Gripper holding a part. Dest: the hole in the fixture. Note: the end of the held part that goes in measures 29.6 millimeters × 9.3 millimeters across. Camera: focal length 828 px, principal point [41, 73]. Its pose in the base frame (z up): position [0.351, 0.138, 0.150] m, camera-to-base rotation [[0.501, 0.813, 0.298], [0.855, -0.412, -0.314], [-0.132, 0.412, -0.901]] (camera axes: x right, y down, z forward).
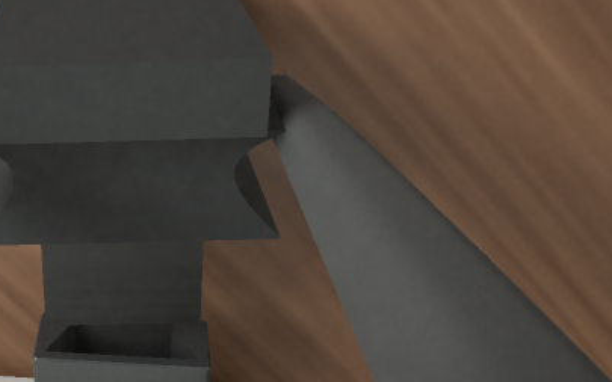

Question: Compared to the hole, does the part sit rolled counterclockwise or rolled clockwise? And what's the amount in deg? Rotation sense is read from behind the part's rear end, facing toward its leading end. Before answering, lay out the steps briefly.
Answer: Across its leading end, its midline runs from [52, 310] to [190, 307]
Matched to the hole, that would run from [53, 305] to [190, 312]
So it's rolled about 6° counterclockwise
So: counterclockwise, 6°

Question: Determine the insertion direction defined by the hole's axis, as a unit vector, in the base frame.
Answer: [0.89, -0.46, 0.00]

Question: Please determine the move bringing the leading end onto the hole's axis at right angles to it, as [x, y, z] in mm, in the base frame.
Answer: [0.0, 0.0, 0.0]

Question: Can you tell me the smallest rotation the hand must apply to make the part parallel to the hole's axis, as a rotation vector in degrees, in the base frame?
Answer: [0, 0, 0]

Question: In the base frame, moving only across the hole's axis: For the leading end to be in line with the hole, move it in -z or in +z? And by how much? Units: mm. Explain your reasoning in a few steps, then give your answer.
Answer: Move right ≈ 0.0 mm, along [0.46, 0.89, -0.05]
Move away from the camera ≈ 0.0 mm, along [-0.02, -0.05, -1.00]
z: 0.0 × -0.05 + 0.0 × -1.0 = 0.0 mm
So: 0.0 mm
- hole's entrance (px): [121, 338]
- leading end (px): [121, 308]
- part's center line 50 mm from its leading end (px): [118, 78]
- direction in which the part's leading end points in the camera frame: [0.05, 0.91, 0.41]
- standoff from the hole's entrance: 7.5 mm
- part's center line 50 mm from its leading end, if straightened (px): [118, 78]
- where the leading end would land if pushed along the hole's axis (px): [121, 338]
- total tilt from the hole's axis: 0°
